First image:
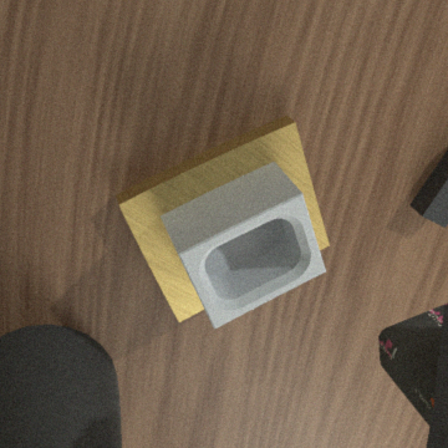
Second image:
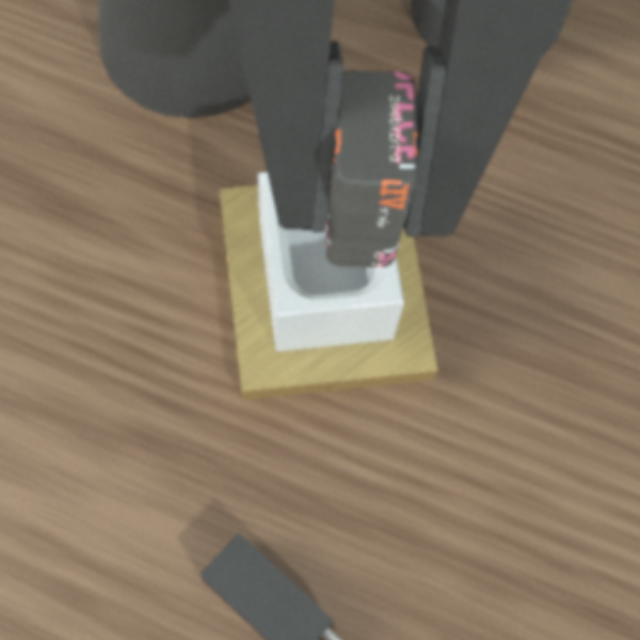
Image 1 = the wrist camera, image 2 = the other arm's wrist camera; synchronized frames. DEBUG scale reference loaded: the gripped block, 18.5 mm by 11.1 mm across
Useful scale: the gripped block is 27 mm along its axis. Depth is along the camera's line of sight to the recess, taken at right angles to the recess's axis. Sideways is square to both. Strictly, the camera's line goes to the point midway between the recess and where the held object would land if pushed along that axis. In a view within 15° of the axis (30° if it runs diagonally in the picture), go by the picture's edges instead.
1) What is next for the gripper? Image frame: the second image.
Turn the gripped block 9° counterclockwise, as seen from its tail end. Shift the gripped block 5.1 mm left and 19.1 mm away from the camera. Then slide it straight in.
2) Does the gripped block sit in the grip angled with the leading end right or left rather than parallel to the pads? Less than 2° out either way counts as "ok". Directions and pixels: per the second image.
Right
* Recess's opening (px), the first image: (256, 263)
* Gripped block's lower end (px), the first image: (417, 333)
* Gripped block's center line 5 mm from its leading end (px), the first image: (429, 347)
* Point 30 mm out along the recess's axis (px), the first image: (303, 333)
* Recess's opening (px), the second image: (329, 235)
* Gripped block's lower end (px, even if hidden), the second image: (360, 216)
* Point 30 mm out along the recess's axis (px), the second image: (338, 160)
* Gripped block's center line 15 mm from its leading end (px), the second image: (368, 169)
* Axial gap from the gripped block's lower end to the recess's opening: 45.6 mm
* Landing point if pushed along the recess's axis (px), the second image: (342, 323)
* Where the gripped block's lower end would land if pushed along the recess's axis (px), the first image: (326, 229)
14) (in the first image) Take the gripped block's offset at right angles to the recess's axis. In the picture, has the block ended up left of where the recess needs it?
No
